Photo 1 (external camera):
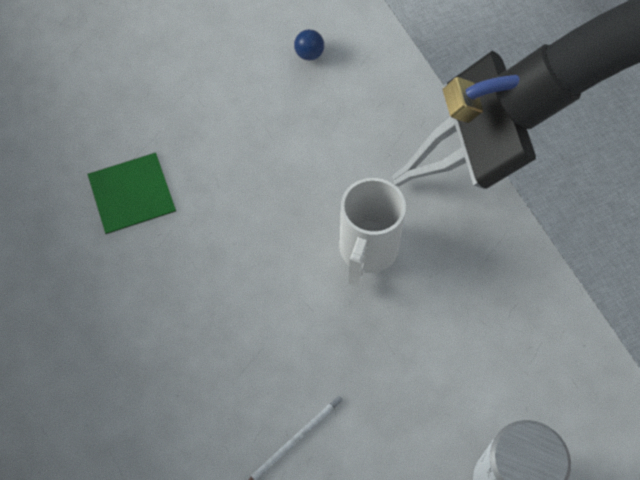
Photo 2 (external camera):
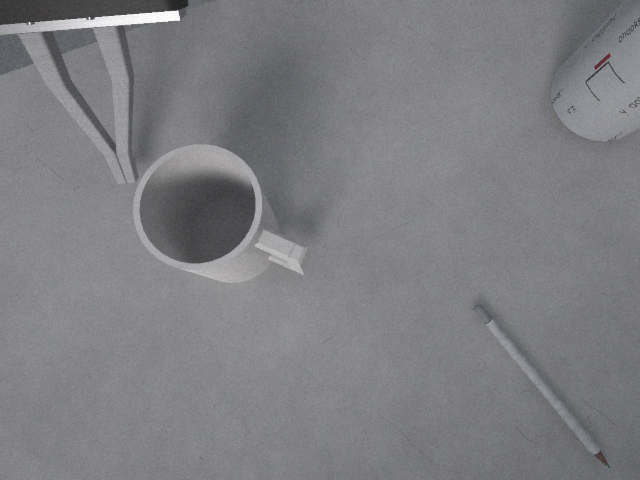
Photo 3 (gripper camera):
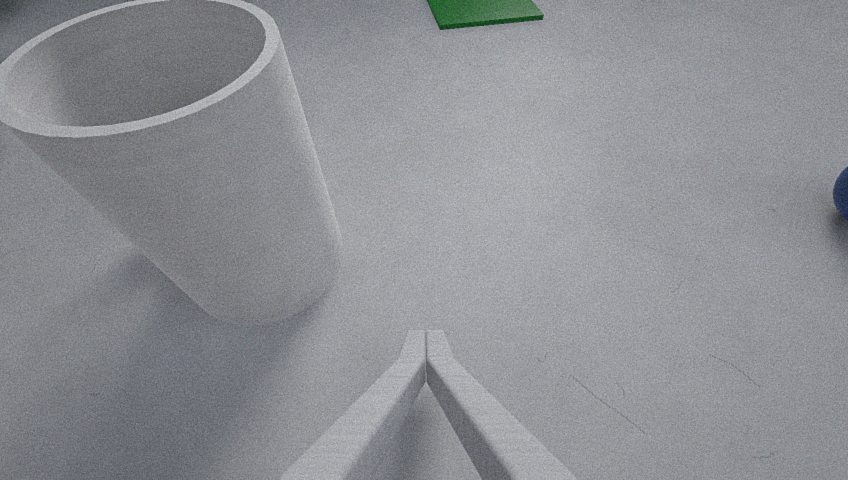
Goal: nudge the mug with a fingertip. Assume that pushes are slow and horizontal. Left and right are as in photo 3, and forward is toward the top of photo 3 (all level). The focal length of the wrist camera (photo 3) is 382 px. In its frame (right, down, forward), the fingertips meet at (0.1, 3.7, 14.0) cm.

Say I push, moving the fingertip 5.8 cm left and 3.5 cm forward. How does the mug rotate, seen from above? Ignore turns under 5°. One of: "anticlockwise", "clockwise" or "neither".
neither

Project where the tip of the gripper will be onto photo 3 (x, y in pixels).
(288, 261)

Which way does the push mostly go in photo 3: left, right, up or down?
left

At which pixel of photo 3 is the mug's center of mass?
(218, 187)
